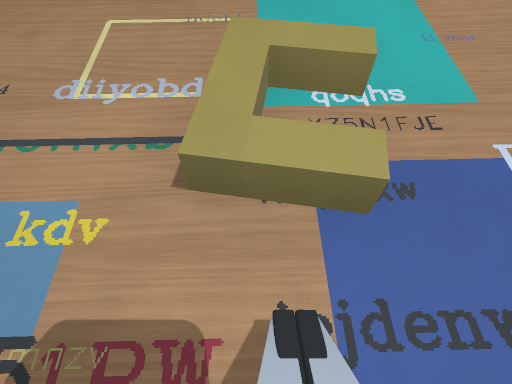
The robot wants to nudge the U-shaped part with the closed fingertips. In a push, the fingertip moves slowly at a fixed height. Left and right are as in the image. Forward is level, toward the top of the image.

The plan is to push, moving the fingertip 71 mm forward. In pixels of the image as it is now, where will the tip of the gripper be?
(281, 132)

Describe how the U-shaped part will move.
It slides along with almost no turn.
